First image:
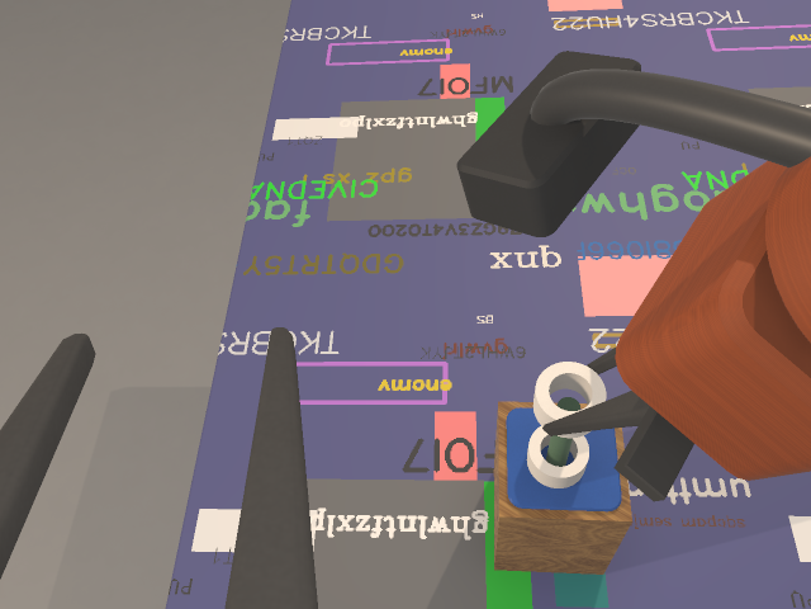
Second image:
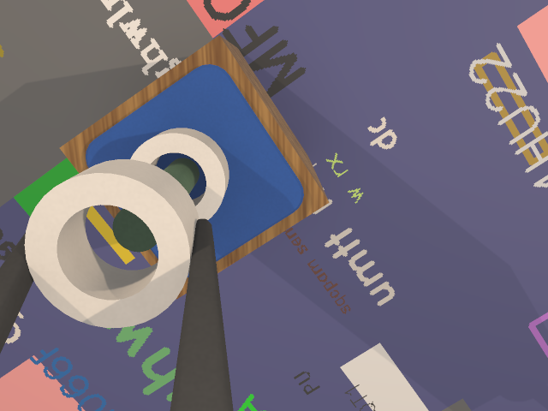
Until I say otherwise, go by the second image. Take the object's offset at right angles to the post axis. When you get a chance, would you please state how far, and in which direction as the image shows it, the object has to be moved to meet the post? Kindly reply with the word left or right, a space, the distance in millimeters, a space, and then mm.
right 1.1 mm

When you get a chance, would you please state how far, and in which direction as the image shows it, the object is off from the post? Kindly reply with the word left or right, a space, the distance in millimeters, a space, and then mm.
left 1.1 mm

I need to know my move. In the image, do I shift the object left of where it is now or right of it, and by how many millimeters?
Right of it, 1.1 mm
